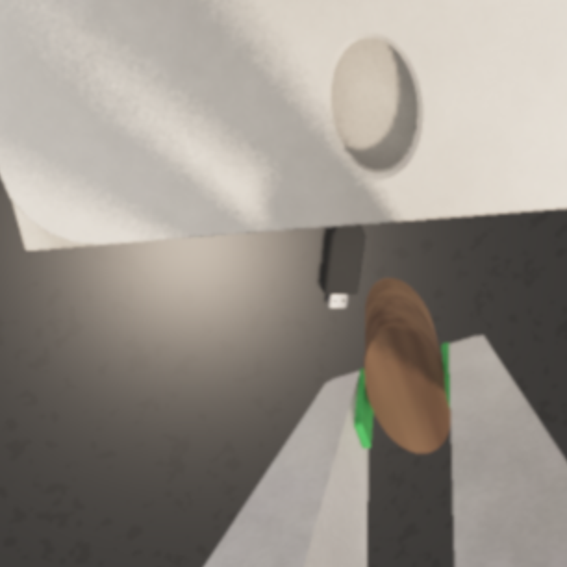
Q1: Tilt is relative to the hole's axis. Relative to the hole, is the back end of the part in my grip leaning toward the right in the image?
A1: Yes

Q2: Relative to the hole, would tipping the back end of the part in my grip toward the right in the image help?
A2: No

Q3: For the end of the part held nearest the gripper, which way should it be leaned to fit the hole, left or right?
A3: left

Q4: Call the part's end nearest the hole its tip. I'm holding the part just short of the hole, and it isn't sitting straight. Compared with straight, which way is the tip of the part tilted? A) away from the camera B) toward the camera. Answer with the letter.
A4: A

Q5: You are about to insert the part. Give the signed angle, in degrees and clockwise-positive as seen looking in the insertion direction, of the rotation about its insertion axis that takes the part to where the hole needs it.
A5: +14°

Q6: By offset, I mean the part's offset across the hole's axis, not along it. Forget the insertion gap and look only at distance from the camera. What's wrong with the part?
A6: Too far from the camera.

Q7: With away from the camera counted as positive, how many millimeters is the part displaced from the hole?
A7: 44.4 mm

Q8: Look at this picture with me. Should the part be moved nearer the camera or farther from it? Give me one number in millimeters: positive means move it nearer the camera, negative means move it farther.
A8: +44.4 mm

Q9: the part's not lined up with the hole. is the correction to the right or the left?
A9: to the left

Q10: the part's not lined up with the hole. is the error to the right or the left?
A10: to the right

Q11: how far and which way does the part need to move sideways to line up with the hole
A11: 7.2 mm left
